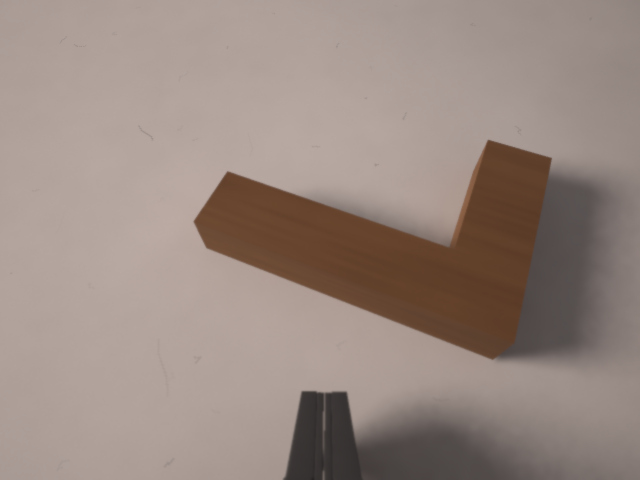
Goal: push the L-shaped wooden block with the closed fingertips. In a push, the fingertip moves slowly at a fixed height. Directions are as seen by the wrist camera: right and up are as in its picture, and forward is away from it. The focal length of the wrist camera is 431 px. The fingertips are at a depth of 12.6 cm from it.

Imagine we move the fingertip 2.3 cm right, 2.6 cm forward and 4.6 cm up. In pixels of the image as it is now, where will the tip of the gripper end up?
[387, 263]

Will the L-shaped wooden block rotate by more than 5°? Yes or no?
No

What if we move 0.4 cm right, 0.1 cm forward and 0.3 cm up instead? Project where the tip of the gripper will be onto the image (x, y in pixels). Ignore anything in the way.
[338, 411]

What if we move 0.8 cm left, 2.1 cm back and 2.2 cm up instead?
[294, 371]

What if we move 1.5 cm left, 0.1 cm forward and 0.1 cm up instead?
[273, 418]

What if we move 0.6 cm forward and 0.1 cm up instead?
[324, 412]
